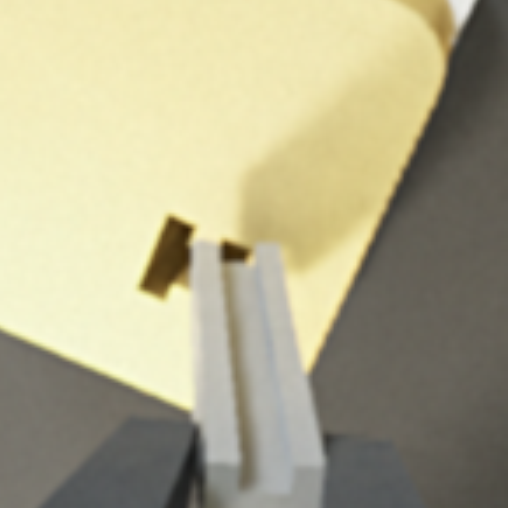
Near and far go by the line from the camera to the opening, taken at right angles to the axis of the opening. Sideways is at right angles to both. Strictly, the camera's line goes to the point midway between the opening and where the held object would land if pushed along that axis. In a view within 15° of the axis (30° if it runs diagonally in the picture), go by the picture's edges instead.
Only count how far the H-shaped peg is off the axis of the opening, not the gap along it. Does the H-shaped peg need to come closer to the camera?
No.

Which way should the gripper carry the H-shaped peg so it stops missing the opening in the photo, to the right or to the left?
It should carry it to the left.

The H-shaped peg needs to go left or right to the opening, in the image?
Left

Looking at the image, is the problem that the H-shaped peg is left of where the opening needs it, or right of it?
It's right of it.

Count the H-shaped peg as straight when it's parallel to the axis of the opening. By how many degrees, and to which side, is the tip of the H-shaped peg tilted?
12° to the left

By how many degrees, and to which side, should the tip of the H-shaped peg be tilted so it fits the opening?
12° to the right

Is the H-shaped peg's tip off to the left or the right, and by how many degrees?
The left, 12°

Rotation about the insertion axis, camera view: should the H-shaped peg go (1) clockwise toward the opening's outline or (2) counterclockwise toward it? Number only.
1

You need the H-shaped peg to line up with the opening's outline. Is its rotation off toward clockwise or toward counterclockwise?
It's off toward counterclockwise.
